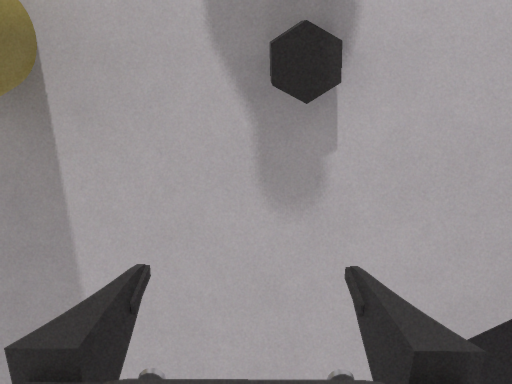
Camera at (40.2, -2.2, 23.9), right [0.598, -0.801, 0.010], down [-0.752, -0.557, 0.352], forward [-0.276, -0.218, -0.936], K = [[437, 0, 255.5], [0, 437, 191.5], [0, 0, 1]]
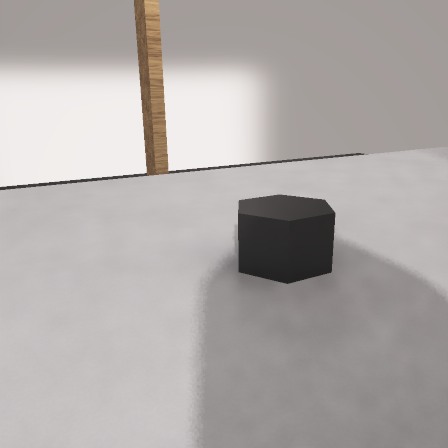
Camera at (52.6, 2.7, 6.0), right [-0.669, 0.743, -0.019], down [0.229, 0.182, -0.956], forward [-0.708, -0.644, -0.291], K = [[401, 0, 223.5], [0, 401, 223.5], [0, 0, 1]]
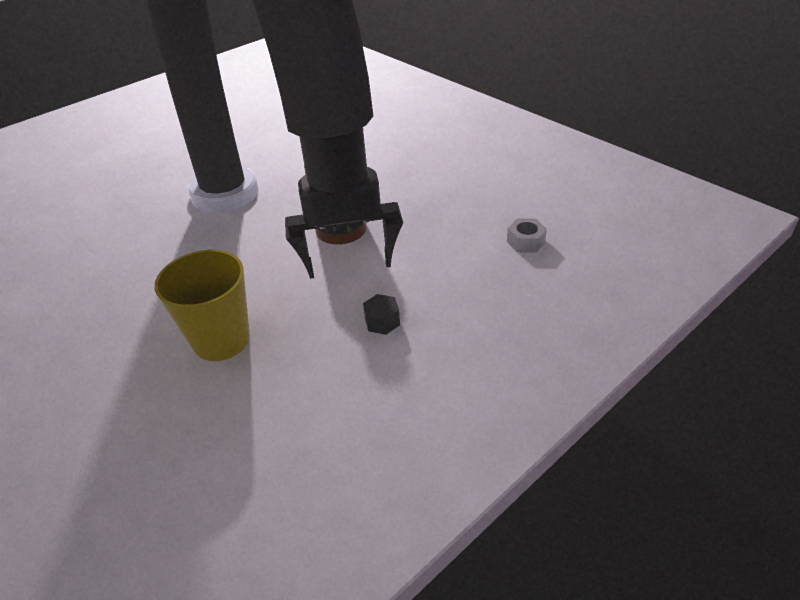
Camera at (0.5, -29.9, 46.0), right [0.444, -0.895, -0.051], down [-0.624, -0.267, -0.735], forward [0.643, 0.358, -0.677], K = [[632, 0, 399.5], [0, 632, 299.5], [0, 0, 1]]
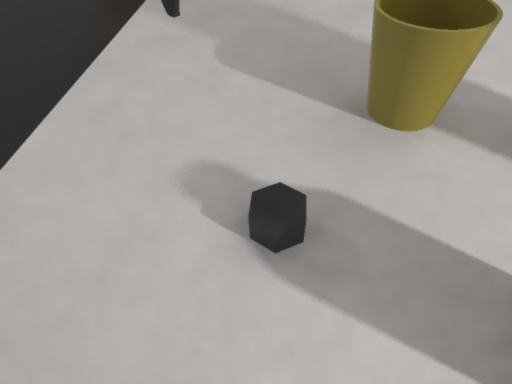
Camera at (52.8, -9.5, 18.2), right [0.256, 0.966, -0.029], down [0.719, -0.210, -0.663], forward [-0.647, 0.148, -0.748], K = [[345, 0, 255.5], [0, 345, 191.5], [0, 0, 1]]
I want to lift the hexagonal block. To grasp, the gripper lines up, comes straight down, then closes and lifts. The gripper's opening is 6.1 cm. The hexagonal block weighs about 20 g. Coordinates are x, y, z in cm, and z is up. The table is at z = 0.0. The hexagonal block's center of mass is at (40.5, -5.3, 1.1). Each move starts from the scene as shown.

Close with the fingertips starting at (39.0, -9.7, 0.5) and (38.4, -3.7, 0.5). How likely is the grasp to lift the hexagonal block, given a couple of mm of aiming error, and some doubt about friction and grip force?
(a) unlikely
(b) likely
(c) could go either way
c

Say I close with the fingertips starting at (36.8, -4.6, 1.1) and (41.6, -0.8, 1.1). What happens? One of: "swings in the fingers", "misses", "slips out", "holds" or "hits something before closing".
misses

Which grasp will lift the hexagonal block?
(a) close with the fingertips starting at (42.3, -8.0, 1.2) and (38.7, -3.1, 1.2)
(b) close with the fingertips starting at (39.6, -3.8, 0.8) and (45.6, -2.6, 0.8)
(a)

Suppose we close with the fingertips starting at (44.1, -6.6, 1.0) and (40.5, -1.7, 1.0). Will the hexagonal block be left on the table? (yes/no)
yes

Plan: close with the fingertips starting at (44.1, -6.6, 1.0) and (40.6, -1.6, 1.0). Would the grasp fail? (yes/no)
yes

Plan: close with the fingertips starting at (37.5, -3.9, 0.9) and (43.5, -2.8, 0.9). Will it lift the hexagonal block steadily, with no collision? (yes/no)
no

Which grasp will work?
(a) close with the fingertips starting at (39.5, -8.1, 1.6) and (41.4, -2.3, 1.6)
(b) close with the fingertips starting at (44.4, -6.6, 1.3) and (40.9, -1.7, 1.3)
(a)

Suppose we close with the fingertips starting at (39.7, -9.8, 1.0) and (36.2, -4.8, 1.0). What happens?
The fingers miss it, and close on air.
